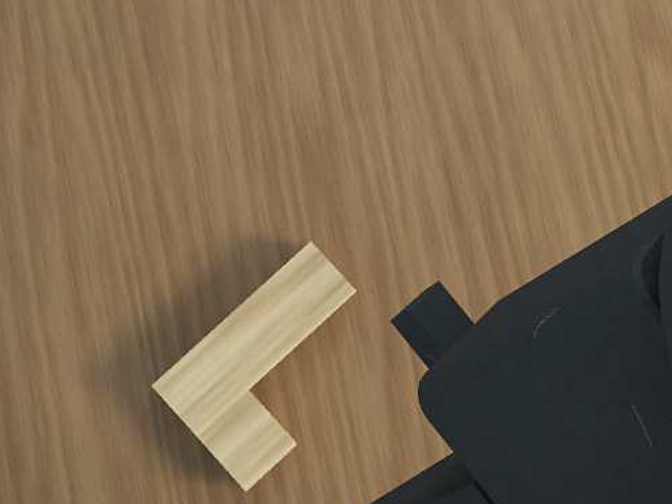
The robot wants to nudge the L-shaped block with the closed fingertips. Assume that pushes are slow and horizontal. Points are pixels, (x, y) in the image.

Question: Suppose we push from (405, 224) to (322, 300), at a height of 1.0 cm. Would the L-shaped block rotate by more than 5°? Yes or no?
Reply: No
